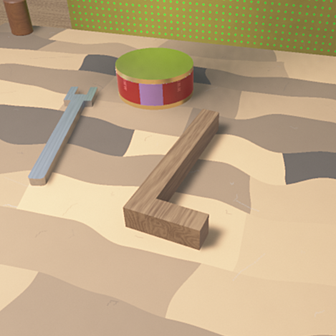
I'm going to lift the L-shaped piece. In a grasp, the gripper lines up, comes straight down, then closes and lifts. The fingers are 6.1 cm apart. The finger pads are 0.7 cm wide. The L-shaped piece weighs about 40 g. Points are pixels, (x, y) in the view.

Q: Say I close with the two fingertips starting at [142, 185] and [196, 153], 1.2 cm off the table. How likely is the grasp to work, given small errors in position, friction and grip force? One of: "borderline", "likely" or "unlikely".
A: unlikely
